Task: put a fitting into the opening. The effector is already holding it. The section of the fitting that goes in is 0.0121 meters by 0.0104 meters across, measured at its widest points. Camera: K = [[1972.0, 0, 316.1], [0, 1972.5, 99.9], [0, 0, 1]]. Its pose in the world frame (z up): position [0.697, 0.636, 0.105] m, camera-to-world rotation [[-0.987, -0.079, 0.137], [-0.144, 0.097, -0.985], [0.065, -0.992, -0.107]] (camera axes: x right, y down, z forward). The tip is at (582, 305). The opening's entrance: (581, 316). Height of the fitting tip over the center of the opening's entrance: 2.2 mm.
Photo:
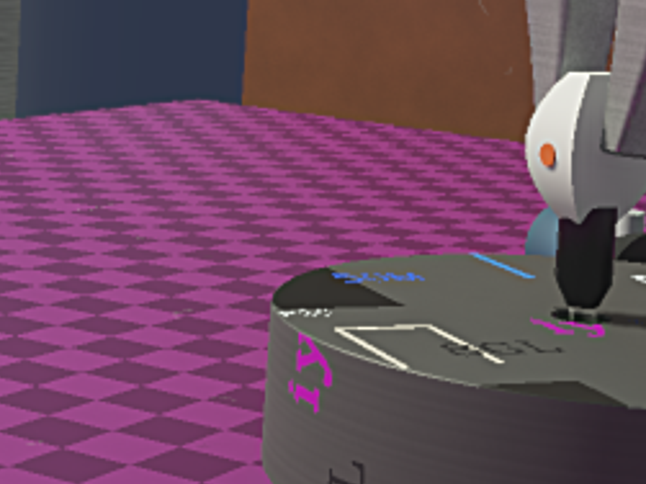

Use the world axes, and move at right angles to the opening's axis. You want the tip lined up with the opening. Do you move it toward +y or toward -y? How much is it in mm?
Unclear from this view: somewhere between 8.0 mm -y and 2.0 mm +y. I'd look again from closer, or from another side.
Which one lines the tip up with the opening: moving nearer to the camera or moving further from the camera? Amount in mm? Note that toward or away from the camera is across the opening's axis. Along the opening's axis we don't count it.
Hard to tell from this view: probably between 6.0 mm nearer and 4.0 mm further. A closer look or another angle would help.
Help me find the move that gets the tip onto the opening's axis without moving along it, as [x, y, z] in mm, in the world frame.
[0.0, 0.0, 0.0]
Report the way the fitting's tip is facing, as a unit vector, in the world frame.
[-0.01, 0.01, -1.00]
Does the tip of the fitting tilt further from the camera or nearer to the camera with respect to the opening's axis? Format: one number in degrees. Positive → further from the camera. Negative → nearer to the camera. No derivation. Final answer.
-0.7
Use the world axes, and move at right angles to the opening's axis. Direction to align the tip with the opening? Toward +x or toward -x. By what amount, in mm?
0.0 mm
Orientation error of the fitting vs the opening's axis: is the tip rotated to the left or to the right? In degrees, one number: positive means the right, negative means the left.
+0.5
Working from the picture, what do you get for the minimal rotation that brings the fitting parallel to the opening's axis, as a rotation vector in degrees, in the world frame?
[-1, 0, 0]
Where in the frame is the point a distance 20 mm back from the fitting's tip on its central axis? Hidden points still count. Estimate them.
(590, 198)
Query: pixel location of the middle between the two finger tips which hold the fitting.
(594, 148)
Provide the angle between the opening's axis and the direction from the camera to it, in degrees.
78.2
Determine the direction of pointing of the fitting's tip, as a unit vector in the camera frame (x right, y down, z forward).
[-0.06, 0.99, 0.09]
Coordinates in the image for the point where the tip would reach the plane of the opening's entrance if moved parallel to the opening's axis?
(581, 316)
